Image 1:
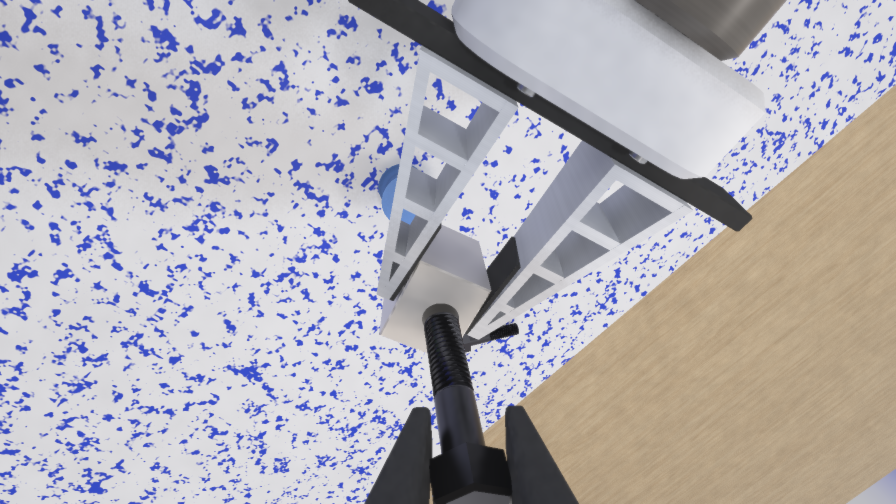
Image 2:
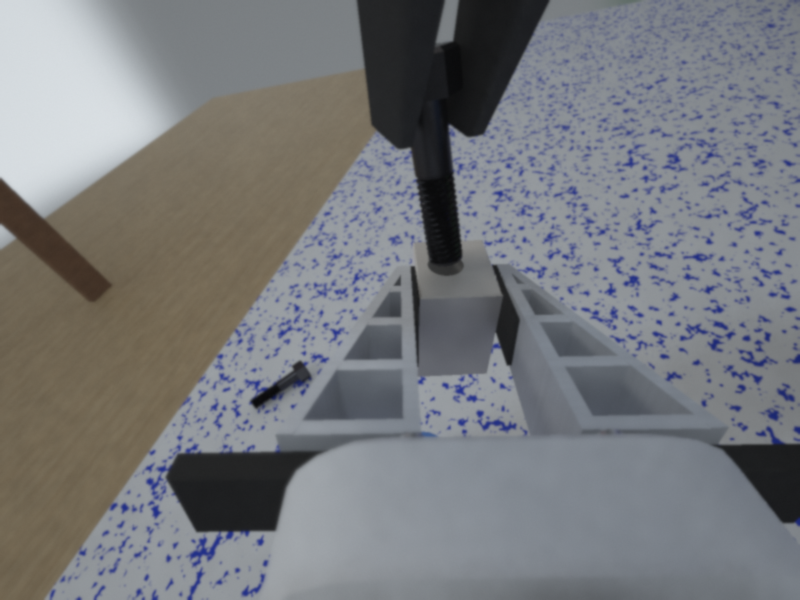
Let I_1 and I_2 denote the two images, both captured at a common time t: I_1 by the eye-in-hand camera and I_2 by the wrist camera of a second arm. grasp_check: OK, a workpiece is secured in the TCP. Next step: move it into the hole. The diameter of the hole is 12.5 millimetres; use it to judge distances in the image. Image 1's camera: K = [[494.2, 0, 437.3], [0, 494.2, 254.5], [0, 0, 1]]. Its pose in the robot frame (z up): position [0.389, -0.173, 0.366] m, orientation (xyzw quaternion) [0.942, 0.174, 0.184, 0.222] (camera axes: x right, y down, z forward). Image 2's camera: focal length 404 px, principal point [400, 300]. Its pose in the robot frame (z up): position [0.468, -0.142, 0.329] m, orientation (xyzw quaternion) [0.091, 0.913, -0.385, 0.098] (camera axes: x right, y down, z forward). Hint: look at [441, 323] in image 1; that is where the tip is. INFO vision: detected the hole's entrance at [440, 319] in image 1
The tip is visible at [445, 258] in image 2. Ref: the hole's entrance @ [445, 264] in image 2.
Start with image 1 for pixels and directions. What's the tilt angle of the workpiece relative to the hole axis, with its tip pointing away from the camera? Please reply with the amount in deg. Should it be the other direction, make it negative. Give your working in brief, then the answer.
Tip at [441, 323]
50 mm back along its center line: [466, 465]
If it were straight, that would be at [448, 441]
The difference has a component of 28.3 px farther from the camera
At about 2.92 px/mm, that's 28.3 / 2.92 = 9.7 mm
Its back end leans asin(9.7 / 50) = 11° that way, so its tip points closer to the camera
=> -11
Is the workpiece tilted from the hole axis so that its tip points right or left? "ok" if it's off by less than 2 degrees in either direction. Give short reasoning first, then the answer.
Tip at [441, 323]
50 mm back along its center line: [466, 465]
If it were straight, that would be at [448, 441]
The difference has a component of 16.4 px right
At about 4.07 px/mm, that's 16.4 / 4.07 = 4.0 mm
Its back end leans asin(4.0 / 50) = 5° that way, so its tip points left
=> Left
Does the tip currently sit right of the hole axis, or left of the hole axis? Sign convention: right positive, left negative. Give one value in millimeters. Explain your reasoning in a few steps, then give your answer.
Tip at [441, 323], hole at [440, 319]
Gap along the axis ≈ 2.7 mm
Pushed straight in, it lands at [440, 319]
Its miss has a component of 0.3 px right
Scale that way ≈ 2.98 px/mm
Offset = 0.3 / 2.98 = 0.1 mm
=> 0.1
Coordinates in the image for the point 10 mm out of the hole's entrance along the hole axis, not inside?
[441, 336]
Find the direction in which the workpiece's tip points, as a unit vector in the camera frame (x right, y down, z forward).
[-0.12, -0.60, 0.79]
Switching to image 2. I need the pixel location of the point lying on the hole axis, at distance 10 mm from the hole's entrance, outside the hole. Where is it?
[447, 240]
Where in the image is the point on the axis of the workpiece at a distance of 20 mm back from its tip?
[438, 202]
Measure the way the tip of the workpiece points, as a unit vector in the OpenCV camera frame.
[0.18, 0.81, 0.56]
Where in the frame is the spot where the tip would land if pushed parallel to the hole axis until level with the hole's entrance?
[445, 264]
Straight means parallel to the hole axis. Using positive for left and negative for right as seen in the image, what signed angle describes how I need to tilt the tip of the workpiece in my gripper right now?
11°
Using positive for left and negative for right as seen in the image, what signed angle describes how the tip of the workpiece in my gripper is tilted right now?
-11°
